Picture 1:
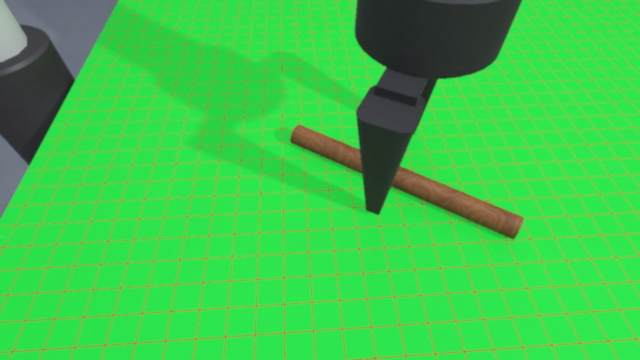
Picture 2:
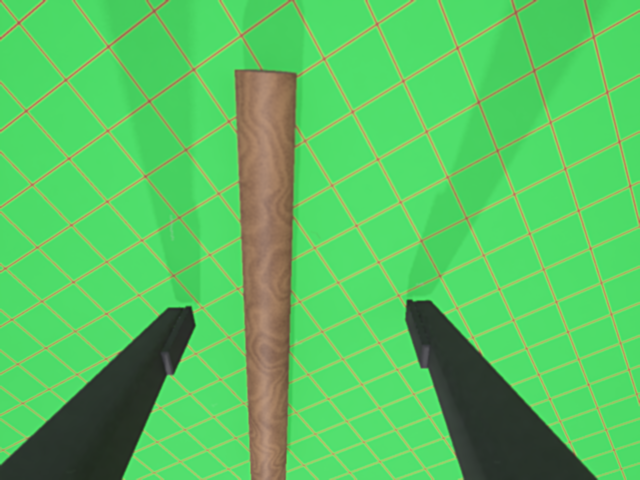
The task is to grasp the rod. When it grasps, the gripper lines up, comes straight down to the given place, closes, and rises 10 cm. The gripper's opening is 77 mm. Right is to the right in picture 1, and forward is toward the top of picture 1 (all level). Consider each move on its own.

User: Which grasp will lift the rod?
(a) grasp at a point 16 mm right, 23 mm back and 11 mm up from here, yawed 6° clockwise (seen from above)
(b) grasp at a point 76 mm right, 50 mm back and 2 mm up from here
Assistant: (b)

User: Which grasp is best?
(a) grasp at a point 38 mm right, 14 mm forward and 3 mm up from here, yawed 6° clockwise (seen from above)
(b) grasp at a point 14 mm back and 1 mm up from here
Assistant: (b)

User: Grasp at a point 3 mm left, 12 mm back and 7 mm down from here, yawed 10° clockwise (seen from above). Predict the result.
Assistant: A finger hits the table on the way in.

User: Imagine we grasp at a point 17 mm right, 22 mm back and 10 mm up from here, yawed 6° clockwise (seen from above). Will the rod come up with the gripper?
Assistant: No

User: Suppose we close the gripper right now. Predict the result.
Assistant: It's held firmly, and lifts cleanly.

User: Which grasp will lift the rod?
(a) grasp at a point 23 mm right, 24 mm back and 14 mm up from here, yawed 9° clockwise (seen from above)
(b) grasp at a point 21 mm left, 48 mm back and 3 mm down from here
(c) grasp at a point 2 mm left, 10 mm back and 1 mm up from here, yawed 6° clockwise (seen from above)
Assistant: (c)

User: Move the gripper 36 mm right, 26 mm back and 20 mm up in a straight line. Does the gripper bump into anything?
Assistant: No.
